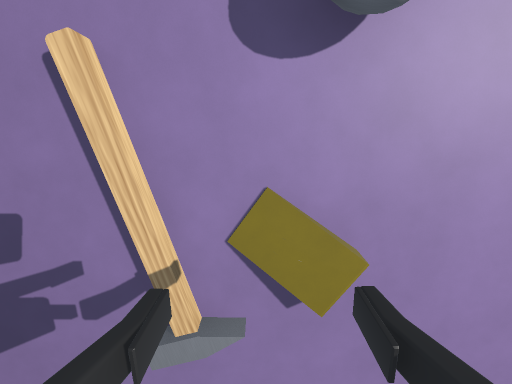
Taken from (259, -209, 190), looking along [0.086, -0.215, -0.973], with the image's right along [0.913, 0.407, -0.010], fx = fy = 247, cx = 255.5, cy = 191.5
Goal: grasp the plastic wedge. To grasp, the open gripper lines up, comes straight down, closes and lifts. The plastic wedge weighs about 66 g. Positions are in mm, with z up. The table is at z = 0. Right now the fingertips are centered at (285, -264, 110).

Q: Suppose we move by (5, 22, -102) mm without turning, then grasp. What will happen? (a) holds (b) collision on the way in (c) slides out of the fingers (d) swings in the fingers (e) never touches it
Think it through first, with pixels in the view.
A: Open fingertips: (233, 192) and (322, 190)
Their height above the table: 8 mm
Way in: clear.
Between the pads: nothing. They close 2 mm short of it.
Answer: e
